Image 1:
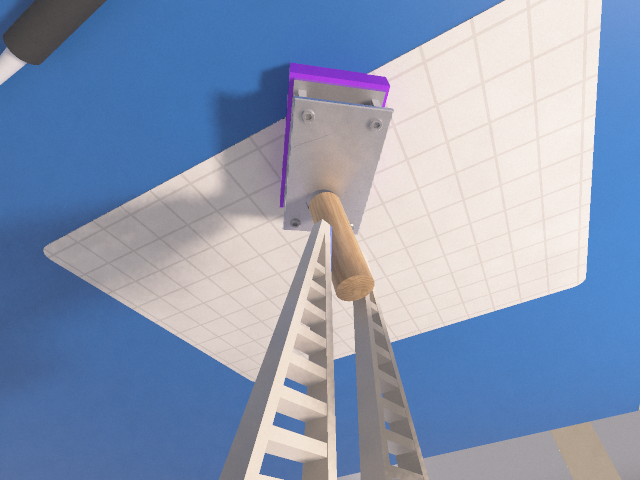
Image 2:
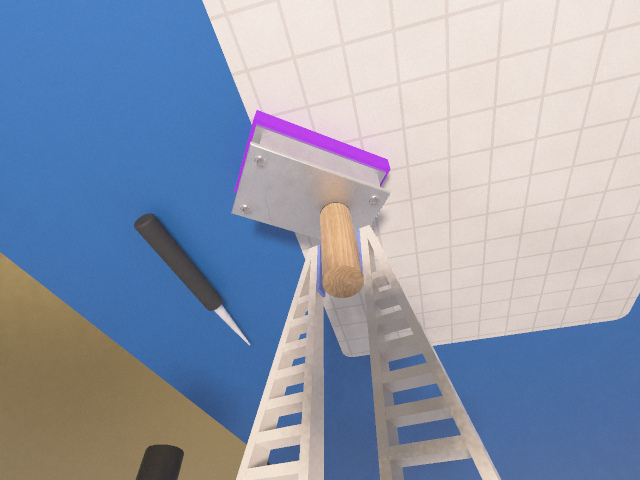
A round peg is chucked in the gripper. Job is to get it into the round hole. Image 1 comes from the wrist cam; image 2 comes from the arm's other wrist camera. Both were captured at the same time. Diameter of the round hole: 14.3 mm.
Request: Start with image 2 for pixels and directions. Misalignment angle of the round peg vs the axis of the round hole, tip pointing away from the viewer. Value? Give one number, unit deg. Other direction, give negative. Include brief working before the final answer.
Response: If it were straight, the round peg would be seen about 37° from end-on
It's seen about 28° from end-on
Its tail end leans 37 - 28 = 9° toward the viewer, so its tip points away from the viewer
So: 9

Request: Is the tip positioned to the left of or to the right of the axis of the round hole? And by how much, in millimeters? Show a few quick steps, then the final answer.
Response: Tip at [335, 216], round hole at [335, 215]
Gap along the axis ≈ 2.2 mm
Pushed straight in, it lands at [335, 214]
Its miss has a component of 0.1 px to the left
Scale that way ≈ 2.18 px/mm
Offset = 0.1 / 2.18 = 0.0 mm
So: 0.0 mm

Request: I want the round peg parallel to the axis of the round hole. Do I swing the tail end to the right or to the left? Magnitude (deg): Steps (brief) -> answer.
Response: Tip at [335, 216]
30 mm back along its center line: [339, 253]
If it were straight, that would be at [337, 263]
The difference has a component of 2.7 px to the right
At about 2.59 px/mm, that's 2.7 / 2.59 = 1.0 mm
Its tail end leans asin(1.0 / 30) = 2° that way, so its tip points to the left
So: 2° left

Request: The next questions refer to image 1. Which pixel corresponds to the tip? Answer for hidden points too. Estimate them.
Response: [324, 205]

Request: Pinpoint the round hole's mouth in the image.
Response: [322, 202]

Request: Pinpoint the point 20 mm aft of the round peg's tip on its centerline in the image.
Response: [335, 235]

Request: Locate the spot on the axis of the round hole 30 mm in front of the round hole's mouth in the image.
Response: [327, 251]

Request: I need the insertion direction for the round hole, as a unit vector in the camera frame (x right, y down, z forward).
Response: [-0.07, -0.71, 0.70]

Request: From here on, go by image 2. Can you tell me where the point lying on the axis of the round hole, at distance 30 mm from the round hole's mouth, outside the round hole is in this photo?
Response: [337, 260]

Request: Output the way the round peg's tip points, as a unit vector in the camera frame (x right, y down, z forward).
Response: [-0.04, -0.54, 0.84]

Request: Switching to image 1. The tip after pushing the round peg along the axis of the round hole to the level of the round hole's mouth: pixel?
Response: [324, 202]

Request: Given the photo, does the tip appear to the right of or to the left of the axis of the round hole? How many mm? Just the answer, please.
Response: 0.7 mm right

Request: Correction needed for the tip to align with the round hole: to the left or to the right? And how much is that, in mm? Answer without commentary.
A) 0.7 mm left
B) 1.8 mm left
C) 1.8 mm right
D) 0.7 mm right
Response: A
